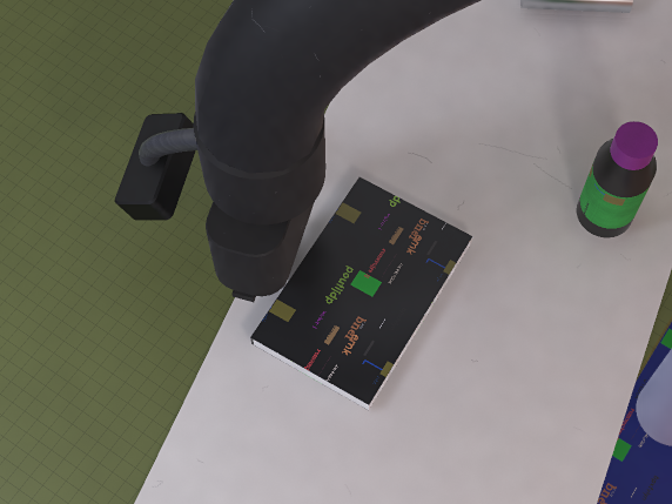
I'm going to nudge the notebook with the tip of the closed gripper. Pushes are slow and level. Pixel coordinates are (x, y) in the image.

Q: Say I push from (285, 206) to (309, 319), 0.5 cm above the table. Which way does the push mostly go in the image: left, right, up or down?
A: down

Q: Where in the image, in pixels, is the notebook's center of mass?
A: (363, 289)

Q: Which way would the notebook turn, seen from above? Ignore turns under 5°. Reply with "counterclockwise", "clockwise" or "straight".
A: counterclockwise
